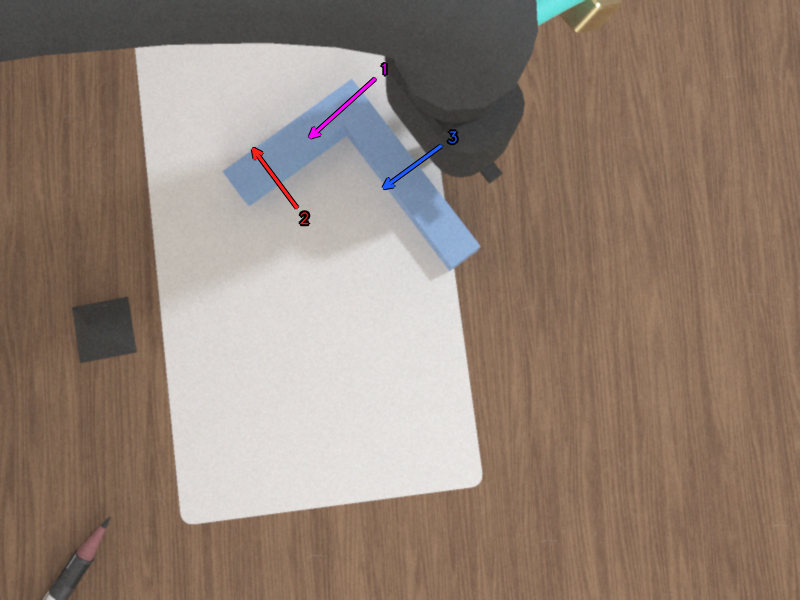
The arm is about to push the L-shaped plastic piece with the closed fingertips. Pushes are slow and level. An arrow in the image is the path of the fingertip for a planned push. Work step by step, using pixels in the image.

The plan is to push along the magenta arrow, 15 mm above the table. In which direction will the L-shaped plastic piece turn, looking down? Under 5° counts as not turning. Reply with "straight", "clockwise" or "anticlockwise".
Center of mass: [358, 167]
Path: [374, 79] to [310, 136]
Looking along the push, its line passes 44 mm right of the center of mass.
Pushing on the right turns it counterclockwise.
Answer: anticlockwise
